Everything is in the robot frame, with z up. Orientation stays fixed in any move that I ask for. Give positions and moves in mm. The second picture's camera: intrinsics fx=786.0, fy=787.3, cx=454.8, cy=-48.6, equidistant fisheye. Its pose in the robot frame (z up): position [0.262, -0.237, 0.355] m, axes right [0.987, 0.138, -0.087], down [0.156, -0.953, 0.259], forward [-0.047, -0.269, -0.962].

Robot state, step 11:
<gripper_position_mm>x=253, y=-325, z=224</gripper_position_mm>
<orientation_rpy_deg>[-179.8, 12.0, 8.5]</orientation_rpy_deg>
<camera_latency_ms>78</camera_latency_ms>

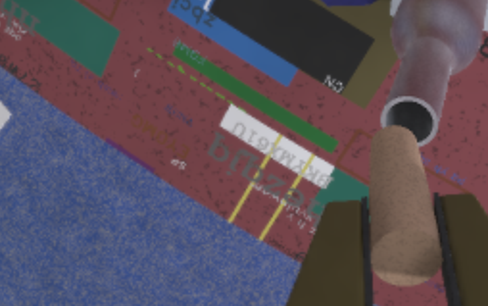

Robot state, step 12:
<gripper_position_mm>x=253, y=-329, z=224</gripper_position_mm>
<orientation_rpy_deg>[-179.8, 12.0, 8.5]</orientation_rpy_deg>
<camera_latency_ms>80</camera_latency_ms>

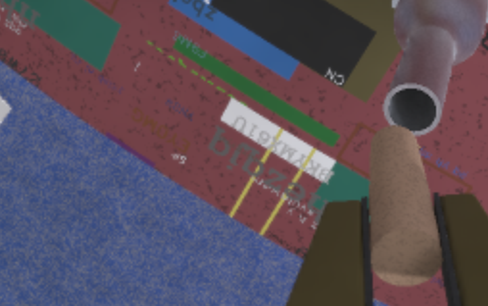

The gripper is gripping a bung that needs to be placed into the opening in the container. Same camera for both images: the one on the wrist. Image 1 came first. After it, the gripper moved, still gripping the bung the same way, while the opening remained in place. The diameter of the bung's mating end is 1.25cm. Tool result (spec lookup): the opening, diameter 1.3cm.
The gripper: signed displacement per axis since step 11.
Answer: x=0, y=-4, z=0
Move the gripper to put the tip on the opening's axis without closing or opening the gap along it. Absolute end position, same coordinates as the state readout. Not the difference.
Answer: x=254, y=-335, z=224
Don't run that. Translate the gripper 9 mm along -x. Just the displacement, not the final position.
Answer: x=-9, y=0, z=0
